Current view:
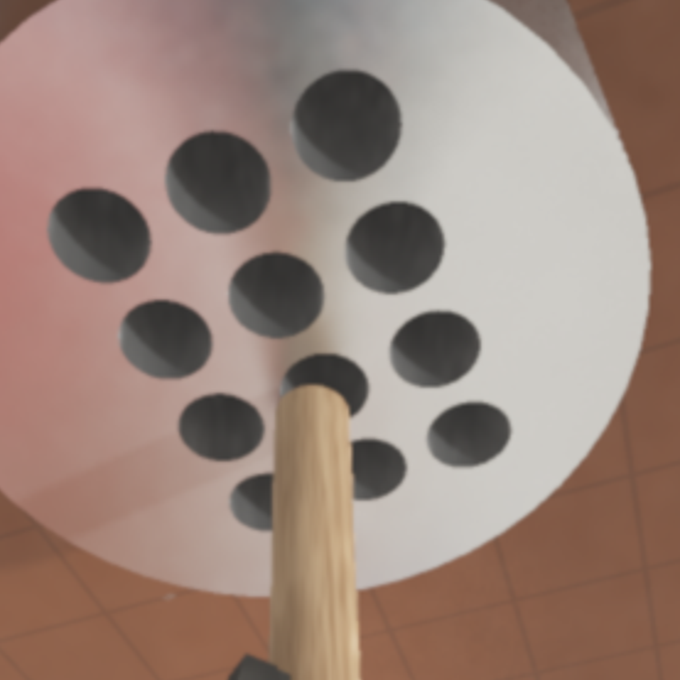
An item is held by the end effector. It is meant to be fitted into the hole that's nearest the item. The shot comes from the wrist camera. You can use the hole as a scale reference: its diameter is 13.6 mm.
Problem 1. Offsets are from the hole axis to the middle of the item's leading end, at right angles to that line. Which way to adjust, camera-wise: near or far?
Near.

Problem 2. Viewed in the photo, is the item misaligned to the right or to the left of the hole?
Left

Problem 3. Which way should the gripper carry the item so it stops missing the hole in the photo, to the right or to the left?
It should carry it to the right.

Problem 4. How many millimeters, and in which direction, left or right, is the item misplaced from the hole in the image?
2.2 mm, left
